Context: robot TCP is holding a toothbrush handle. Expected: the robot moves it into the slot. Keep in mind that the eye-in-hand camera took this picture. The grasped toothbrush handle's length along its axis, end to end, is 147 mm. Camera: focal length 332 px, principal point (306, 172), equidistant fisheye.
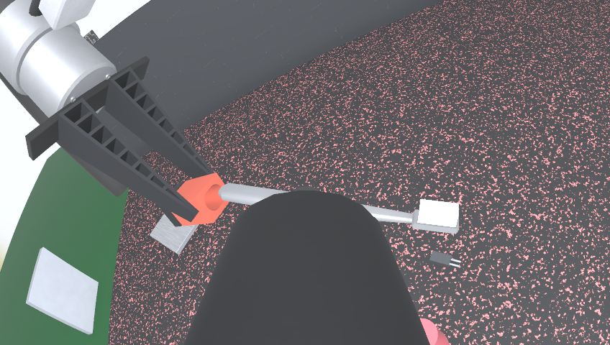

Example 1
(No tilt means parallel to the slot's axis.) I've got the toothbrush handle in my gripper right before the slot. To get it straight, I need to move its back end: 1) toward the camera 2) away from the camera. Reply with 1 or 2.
1
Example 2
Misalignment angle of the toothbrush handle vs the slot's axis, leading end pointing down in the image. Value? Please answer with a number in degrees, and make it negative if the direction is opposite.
-17
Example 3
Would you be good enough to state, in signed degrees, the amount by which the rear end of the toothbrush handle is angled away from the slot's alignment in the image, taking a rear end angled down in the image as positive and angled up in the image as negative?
+17°
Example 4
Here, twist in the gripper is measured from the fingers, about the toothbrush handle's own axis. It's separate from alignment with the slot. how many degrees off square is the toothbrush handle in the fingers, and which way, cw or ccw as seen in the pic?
20° ccw
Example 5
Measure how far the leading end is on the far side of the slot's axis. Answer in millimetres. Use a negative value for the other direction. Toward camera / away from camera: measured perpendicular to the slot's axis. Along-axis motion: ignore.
3.2
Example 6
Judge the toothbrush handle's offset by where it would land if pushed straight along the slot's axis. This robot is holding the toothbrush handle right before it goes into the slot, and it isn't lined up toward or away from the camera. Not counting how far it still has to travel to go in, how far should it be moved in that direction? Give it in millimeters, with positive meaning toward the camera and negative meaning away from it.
+3.2 mm
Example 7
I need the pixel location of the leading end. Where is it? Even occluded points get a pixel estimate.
(221, 190)
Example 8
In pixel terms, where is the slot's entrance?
(214, 197)
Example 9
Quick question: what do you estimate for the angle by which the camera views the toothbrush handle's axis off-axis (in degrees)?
57°
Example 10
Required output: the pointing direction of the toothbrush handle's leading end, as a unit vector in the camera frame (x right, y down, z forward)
[-0.94, -0.11, 0.33]
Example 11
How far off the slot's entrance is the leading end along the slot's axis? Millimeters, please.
4.3 mm
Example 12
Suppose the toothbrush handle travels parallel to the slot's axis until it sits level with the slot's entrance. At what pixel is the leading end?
(217, 191)
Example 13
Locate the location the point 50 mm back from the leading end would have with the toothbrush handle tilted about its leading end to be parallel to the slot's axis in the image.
(280, 178)
